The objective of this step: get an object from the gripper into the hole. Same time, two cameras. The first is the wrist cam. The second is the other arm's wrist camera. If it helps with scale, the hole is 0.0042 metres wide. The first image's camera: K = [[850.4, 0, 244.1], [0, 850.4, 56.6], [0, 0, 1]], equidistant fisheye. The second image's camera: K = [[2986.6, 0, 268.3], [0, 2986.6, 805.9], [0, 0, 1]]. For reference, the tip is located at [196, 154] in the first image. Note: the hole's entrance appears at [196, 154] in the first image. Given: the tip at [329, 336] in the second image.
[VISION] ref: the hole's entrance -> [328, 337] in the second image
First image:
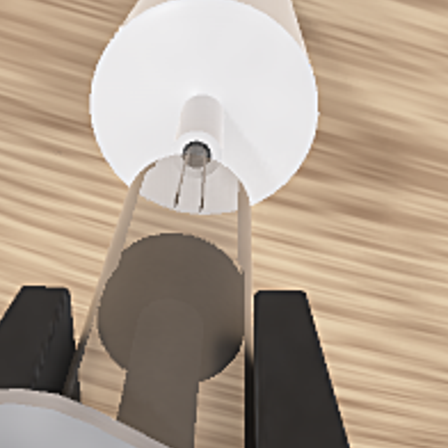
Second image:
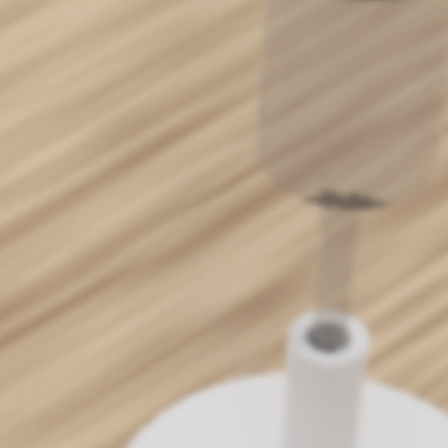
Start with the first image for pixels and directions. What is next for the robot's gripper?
It's lined up and straight, so guide it straight in.
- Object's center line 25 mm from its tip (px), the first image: [184, 229]
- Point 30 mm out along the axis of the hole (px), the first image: [182, 249]
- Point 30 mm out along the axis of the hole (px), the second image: [354, 56]
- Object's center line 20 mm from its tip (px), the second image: [346, 154]
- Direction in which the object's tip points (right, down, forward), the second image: [-0.06, 0.64, 0.77]
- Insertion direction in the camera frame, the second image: [-0.05, 0.64, 0.77]
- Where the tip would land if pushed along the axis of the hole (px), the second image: [329, 337]
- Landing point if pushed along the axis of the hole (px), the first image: [196, 154]
